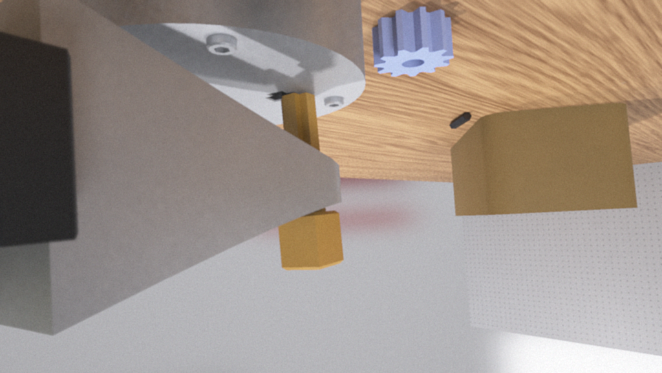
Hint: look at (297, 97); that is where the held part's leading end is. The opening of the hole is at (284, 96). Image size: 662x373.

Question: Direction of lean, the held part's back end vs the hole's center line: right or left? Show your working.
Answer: Tip at (297, 97)
50 mm back along its center line: (312, 249)
If it were straight, that would be at (304, 250)
The difference has a component of 7.5 px right
At about 3.12 px/mm, that's 7.5 / 3.12 = 2.4 mm
Its back end leans asin(2.4 / 50) = 3° that way, so its tip points left
=> Right
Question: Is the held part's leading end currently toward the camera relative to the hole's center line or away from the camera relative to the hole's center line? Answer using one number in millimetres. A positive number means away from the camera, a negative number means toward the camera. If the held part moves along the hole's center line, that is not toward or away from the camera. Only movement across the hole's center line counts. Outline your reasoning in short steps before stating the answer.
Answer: Tip at (297, 97), hole at (284, 96)
Gap along the axis ≈ 0.4 mm
Pushed straight in, it lands at (297, 95)
Its miss has a component of 0.6 px toward the camera
Scale that way ≈ 0.9 px/mm
Offset = 0.6 / 0.9 = 0.7 mm
=> -0.7
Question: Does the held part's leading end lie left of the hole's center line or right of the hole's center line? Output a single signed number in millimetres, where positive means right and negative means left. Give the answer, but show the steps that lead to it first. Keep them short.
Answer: Tip at (297, 97), hole at (284, 96)
Gap along the axis ≈ 0.4 mm
Pushed straight in, it lands at (297, 95)
Its miss has a component of 13.6 px right
Scale that way ≈ 3.05 px/mm
Offset = 13.6 / 3.05 = 4.5 mm
=> 4.5
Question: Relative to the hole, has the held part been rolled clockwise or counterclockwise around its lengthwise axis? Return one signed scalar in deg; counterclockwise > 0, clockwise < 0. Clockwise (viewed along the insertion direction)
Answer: 5
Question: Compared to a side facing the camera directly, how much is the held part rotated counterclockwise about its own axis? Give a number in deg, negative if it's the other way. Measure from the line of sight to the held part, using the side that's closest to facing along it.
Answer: 35
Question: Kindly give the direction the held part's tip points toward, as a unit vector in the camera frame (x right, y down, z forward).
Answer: [-0.10, -0.99, 0.06]
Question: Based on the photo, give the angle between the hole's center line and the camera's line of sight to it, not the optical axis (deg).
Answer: 73
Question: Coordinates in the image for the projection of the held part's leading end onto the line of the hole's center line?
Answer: (284, 98)
